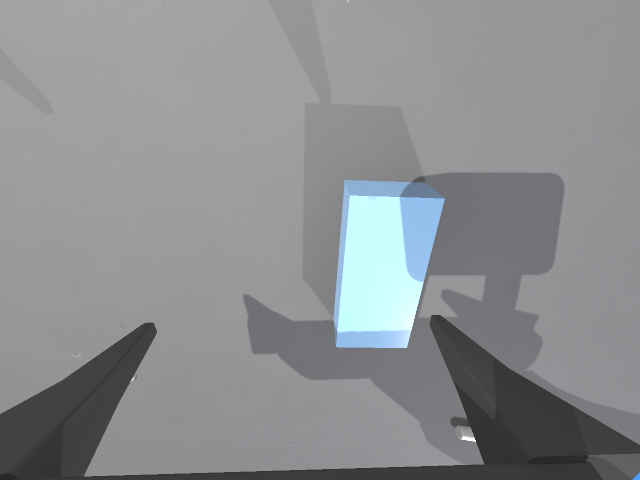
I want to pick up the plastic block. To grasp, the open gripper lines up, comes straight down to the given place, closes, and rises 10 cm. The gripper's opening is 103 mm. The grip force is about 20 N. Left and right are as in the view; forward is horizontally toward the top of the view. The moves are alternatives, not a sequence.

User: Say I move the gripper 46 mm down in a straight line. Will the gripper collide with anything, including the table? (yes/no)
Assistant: yes

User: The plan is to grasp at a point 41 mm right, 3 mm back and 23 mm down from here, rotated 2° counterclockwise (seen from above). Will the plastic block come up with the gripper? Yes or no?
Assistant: No

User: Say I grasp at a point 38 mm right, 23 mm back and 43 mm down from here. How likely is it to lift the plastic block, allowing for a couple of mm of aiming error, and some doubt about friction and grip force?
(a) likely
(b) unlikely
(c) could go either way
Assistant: a

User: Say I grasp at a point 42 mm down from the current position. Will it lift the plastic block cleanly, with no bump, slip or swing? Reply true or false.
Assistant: false

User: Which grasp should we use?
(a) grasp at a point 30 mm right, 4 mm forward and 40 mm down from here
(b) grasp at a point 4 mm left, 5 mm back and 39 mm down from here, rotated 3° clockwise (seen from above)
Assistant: (a)

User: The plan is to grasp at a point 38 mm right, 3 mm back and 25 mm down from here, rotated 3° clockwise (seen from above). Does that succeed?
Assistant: No
